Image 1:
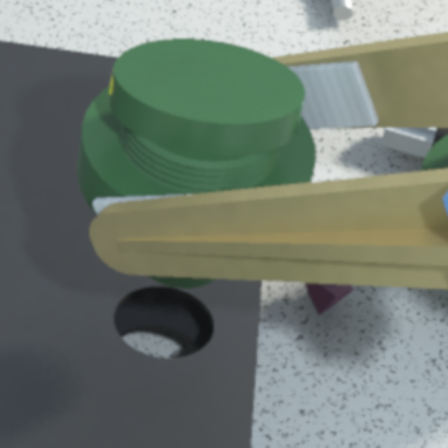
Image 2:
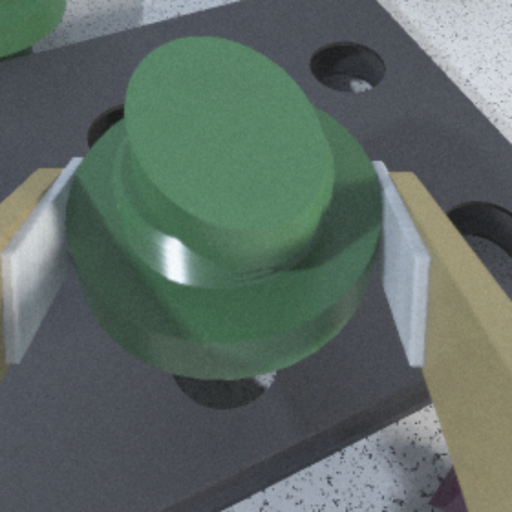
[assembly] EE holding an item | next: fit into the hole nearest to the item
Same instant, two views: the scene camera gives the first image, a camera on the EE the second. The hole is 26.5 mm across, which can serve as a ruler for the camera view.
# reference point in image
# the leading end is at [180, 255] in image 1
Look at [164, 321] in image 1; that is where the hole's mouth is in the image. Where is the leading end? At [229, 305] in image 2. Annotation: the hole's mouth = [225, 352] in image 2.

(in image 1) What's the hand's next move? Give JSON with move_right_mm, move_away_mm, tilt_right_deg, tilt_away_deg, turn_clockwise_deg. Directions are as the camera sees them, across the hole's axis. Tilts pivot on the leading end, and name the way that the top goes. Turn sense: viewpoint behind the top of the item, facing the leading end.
{"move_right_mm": -1.3, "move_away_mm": -0.9, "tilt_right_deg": 0, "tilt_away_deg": 1, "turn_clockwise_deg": 0}
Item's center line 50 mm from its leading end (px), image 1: [205, 106]
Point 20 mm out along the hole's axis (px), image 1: [173, 265]
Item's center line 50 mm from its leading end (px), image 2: [223, 153]
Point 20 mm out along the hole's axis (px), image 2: [224, 308]
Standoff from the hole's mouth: 23.0 mm
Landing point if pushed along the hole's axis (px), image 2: [230, 356]
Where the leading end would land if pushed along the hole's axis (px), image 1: [169, 320]

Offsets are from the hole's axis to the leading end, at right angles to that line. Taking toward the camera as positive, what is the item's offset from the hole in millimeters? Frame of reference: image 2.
1.0 mm
